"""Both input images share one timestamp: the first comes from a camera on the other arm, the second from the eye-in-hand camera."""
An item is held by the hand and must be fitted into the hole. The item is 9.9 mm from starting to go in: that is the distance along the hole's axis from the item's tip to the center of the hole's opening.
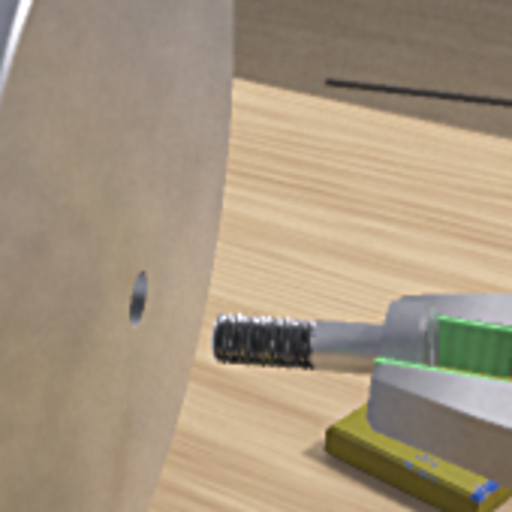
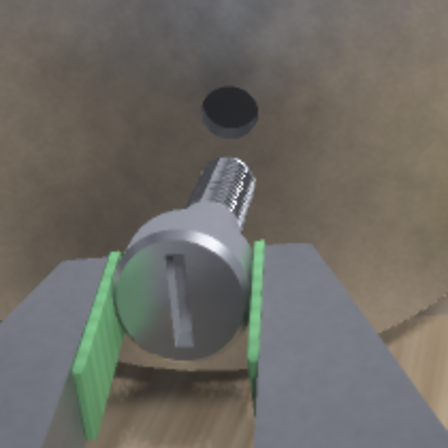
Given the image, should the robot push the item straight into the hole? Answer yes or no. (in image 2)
No. Swing the item's back end 6° right and 8° to the far side, pivoting on its leading end. Shift the item 1 mm left and 3 mm to the near side. Then push it straight in.
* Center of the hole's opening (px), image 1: (138,299)
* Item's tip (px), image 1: (219,338)
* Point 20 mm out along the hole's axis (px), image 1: (306,328)
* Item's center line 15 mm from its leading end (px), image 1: (345,347)
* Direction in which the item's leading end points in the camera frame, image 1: [-0.93, -0.04, 0.36]
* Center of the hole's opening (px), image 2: (229,112)
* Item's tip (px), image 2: (228,182)
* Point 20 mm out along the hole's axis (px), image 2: (215,206)
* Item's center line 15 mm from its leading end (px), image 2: (202,245)
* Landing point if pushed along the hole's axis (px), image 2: (233,138)
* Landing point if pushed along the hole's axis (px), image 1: (138,323)

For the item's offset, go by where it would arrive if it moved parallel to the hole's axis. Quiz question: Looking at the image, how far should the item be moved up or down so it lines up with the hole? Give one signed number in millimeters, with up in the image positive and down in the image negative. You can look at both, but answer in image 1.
+3 mm

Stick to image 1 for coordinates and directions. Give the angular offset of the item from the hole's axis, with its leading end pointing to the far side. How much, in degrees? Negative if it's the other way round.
8

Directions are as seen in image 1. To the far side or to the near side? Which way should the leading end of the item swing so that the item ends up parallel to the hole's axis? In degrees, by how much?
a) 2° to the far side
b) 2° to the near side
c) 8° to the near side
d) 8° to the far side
c

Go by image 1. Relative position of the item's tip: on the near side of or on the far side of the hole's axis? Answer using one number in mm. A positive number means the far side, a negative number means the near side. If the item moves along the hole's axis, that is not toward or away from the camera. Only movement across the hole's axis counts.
2

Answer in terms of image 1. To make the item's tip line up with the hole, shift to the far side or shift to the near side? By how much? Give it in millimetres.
2 mm to the near side
